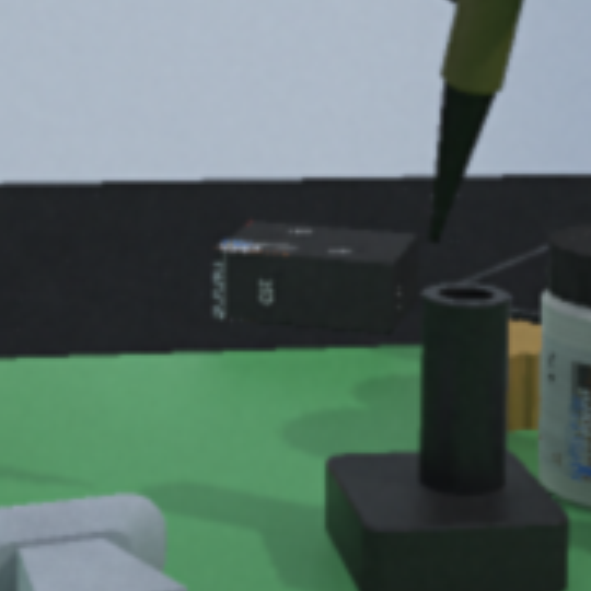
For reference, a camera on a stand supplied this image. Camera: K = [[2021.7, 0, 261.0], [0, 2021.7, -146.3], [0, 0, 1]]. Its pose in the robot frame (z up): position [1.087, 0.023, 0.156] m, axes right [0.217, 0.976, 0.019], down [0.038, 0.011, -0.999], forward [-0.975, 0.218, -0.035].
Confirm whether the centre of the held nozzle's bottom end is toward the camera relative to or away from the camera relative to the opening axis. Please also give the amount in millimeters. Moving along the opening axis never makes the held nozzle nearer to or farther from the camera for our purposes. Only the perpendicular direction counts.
Hard to tell from this view: probably between 8 mm toward and 5 mm away. A closer look or another angle would help.

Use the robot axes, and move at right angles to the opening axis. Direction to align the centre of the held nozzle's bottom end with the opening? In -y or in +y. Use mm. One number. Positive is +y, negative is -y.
7

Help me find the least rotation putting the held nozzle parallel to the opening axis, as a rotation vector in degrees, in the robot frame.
[7, -15, 0]

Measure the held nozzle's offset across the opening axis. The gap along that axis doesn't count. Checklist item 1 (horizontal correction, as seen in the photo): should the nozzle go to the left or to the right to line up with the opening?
Right

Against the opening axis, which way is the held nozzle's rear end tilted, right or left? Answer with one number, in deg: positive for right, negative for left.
11

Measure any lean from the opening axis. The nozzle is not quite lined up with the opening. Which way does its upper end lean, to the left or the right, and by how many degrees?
To the right, 11°

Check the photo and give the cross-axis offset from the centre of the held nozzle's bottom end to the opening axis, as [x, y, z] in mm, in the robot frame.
[1.4, 7.1, 0.0]

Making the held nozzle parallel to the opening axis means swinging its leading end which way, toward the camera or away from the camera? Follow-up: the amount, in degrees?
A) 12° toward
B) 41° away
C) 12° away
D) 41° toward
A

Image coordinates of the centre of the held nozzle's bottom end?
(433, 240)

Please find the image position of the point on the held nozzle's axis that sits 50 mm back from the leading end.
(485, 20)

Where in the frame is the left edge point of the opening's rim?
(437, 292)

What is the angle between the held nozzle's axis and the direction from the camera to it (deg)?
66°

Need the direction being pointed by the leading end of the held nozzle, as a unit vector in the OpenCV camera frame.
[-0.19, 0.95, 0.25]

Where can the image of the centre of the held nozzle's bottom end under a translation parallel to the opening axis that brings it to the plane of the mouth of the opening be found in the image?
(432, 293)
